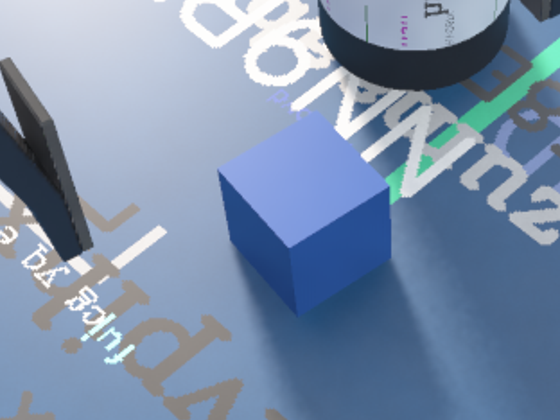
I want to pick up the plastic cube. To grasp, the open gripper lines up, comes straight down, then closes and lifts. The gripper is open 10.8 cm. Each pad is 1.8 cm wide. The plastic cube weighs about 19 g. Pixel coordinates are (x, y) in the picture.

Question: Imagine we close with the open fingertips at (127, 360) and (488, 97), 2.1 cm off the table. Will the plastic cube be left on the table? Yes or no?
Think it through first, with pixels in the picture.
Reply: Way in: clear.
The fingers overlap it by 0.7 cm from their tips.
Width at the pads: 2.8 cm
Once gripped, the pads press on it head-on.
Weight: about 19 g
Center of mass: (307, 214), 0.8 cm horizontally from the middle of where it's gripped
The pads can hold that.
Answer: No
